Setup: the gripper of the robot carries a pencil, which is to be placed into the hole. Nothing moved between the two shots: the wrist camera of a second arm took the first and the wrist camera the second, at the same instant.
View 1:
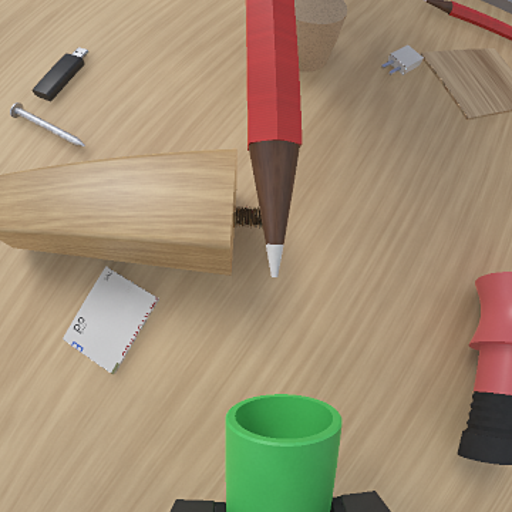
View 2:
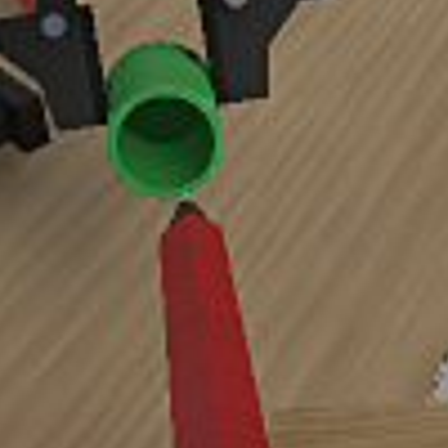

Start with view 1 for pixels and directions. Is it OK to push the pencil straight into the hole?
Yes. It's lined up and straight, so push it straight in.
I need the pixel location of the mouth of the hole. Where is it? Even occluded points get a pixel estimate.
(284, 415)
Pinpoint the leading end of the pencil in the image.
(274, 277)
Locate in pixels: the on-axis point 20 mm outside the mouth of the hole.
(287, 308)
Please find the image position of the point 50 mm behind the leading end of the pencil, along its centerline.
(270, 21)
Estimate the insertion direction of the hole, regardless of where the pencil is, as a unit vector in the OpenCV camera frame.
[0.00, 1.00, 0.10]
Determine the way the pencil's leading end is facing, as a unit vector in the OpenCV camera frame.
[0.00, 1.00, 0.10]
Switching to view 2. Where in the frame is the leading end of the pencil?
(185, 196)
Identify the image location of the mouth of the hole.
(165, 143)
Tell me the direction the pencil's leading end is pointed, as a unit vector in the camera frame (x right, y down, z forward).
[-0.02, -0.23, 0.97]
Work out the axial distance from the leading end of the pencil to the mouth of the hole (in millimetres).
25 mm
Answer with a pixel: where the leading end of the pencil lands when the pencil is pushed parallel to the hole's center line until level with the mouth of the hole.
(179, 152)
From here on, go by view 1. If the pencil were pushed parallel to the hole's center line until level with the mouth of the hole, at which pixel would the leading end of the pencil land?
(271, 410)
